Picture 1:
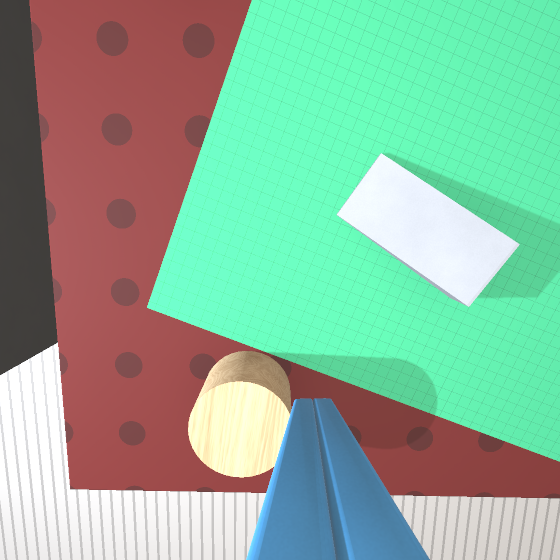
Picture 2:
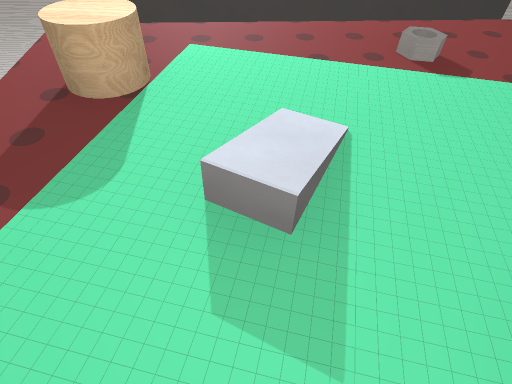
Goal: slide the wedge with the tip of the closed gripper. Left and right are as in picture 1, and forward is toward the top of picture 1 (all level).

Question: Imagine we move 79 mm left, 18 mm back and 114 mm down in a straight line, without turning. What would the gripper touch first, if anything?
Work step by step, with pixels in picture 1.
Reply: Path of the gripper's tip: (312, 404) to (177, 342)
Height above the table: 157 mm to 43 mm
Nothing is in the way.
Answer: Nothing
